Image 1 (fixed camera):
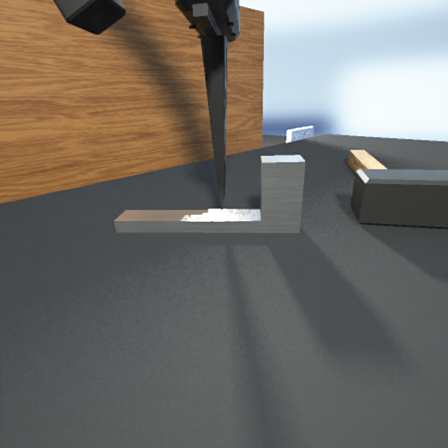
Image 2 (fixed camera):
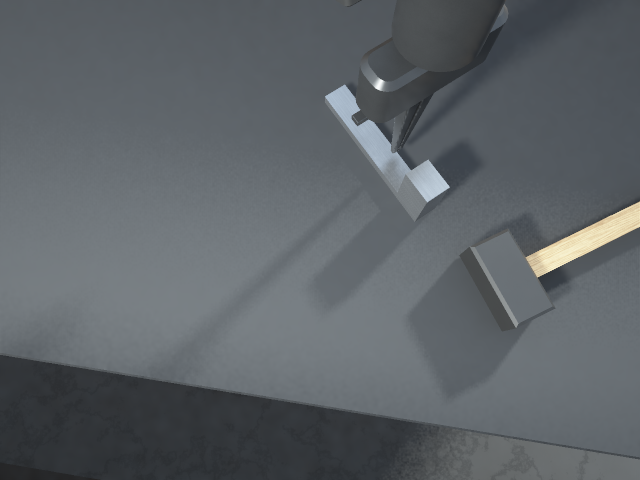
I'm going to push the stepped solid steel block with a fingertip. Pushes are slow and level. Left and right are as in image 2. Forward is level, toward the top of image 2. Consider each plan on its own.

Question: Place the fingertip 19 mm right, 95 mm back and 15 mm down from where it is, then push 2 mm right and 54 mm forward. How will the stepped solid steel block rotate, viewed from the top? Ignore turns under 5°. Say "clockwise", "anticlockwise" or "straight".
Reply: anticlockwise

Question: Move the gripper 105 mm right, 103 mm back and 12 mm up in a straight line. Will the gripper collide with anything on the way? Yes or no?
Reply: Yes

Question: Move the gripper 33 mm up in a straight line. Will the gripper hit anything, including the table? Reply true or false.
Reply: false

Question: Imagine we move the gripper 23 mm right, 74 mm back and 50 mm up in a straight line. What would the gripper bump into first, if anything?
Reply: The stepped solid steel block
